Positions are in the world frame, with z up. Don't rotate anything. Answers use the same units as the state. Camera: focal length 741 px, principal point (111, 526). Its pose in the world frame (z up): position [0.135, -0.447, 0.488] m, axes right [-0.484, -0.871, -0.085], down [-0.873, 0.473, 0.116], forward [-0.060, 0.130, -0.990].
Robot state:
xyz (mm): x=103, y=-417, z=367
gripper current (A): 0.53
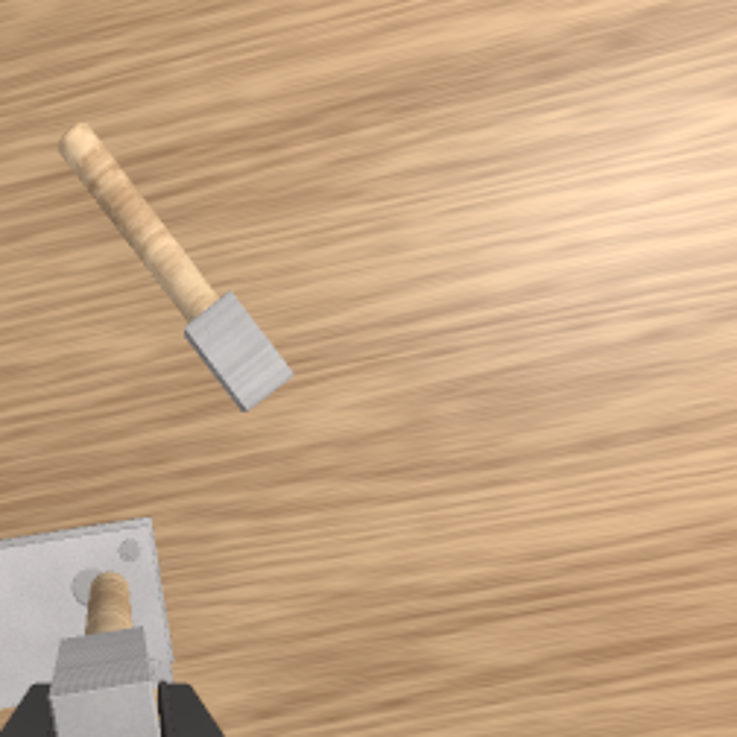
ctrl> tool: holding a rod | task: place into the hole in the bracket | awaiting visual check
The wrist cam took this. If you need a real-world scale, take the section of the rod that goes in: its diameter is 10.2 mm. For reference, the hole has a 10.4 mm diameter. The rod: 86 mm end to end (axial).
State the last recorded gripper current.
0.53 A
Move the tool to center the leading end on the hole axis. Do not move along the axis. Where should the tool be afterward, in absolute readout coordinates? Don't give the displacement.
x=106, y=-413, z=367
